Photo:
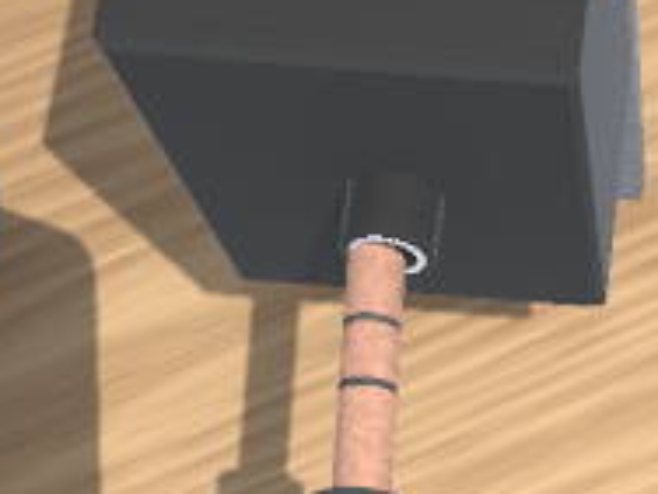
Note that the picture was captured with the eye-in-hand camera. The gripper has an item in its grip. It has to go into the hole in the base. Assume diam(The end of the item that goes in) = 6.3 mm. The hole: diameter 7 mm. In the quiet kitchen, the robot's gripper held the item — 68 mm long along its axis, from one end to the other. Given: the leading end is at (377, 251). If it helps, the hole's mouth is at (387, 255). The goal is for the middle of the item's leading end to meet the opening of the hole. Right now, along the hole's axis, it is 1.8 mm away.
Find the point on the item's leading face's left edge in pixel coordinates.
(357, 248)
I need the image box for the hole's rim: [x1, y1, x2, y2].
[357, 241, 417, 269]
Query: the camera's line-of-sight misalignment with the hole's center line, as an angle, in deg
64 degrees
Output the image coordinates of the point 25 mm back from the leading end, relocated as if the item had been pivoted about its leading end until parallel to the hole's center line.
(346, 459)
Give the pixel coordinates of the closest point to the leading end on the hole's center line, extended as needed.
(385, 269)
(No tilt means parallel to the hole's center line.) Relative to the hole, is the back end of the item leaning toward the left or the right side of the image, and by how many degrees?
Toward the right side, 4 degrees
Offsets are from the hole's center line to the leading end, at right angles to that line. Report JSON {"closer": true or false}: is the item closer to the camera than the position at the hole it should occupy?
{"closer": true}
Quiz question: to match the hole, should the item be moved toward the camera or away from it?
Away from it
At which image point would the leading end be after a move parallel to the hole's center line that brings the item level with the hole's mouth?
(379, 237)
